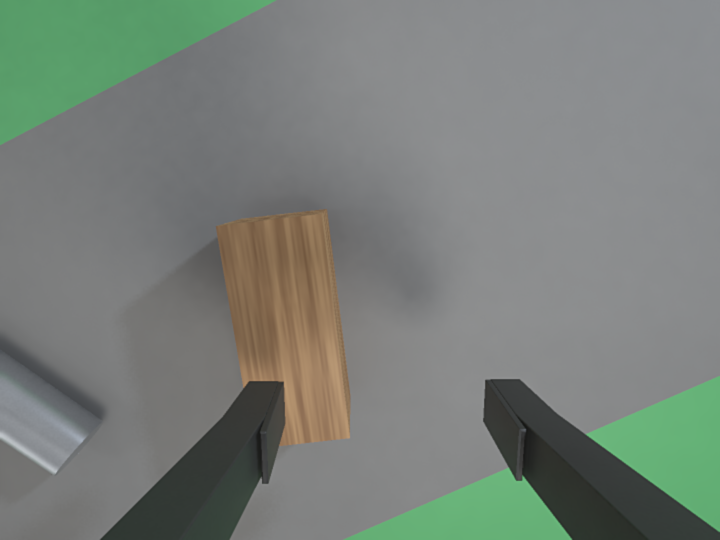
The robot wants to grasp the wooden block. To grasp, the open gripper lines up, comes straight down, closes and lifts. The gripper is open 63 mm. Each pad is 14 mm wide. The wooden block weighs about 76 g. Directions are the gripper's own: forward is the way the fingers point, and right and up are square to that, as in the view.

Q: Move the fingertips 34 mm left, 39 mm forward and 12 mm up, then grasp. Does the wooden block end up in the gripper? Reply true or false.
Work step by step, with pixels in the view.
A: Open fingertips: (211, 328) and (371, 327)
Their height above the table: 28 mm
Way in: clear.
The fingers overlap it by 10 mm from their tips.
Width at the pads: 39 mm
Once gripped, the pads press on it about 5° from head-on.
Weight: about 76 g
Center of mass: (292, 322), 1 mm horizontally from the middle of where it's gripped
The pads can hold that.
Answer: true
